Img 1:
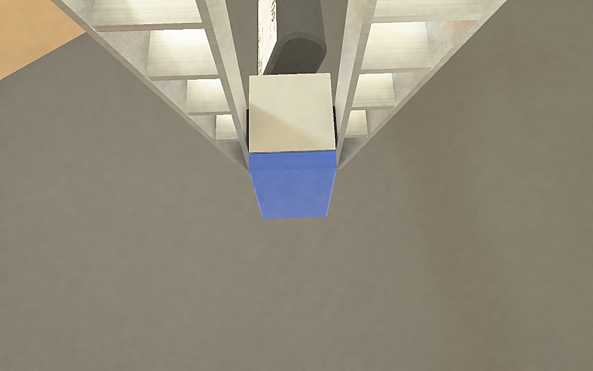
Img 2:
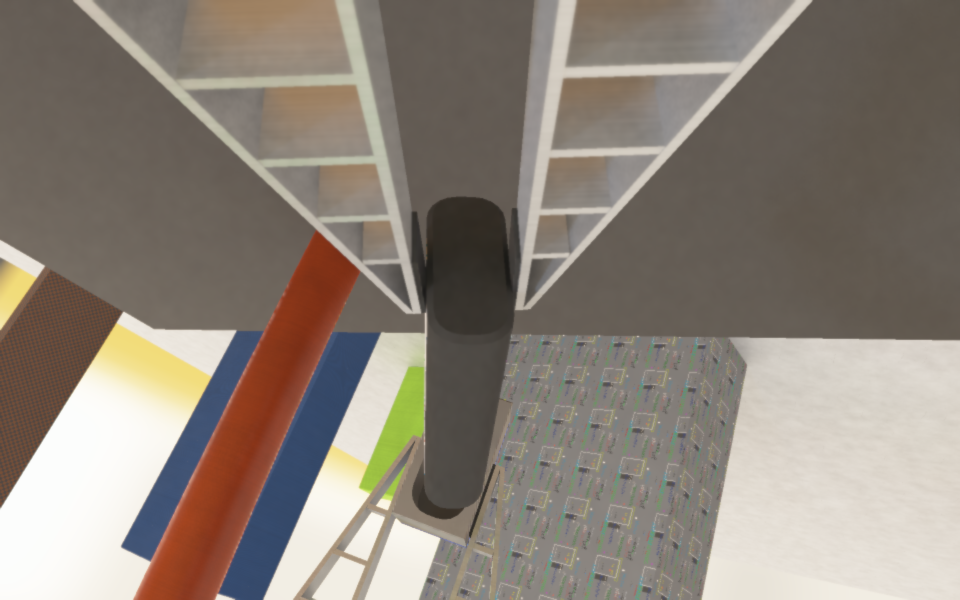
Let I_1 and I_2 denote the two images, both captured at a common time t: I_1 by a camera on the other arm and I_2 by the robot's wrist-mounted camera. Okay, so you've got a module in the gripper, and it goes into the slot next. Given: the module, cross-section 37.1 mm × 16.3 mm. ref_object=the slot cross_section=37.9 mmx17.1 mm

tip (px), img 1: (289, 79)
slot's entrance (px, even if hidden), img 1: (290, 112)
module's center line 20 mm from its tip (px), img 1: (287, 42)
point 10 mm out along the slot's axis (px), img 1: (290, 86)
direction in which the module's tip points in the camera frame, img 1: [0.05, 0.83, -0.56]
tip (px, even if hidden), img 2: (452, 447)
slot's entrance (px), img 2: (453, 455)
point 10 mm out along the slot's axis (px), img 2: (452, 449)
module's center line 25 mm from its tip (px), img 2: (455, 406)
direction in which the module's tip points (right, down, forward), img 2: [-0.07, 0.60, 0.80]
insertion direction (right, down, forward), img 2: [0.00, 0.40, 0.92]
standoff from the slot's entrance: 12.8 mm
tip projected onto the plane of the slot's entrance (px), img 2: (453, 455)
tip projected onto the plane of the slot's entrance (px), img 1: (290, 112)
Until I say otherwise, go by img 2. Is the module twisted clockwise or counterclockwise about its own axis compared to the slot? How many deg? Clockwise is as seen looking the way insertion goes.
22° counterclockwise
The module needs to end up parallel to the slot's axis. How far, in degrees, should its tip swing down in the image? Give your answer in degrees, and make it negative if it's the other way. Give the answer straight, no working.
-13
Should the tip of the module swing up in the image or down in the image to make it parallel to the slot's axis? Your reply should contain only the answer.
up
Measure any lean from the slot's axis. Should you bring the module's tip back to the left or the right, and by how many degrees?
The right, 4°
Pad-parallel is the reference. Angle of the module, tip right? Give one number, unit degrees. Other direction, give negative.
-4
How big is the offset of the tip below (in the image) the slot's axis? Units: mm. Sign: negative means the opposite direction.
0.0
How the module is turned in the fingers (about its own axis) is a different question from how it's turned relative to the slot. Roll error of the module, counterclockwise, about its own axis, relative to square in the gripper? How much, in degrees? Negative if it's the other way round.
1
